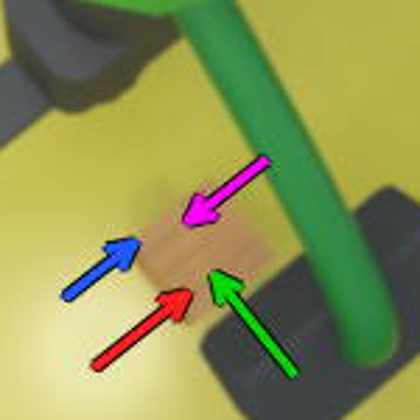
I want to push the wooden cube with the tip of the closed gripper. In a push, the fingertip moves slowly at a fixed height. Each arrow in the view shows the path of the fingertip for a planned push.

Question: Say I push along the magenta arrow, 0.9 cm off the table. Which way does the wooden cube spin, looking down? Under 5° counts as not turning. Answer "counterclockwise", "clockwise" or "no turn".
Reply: counterclockwise
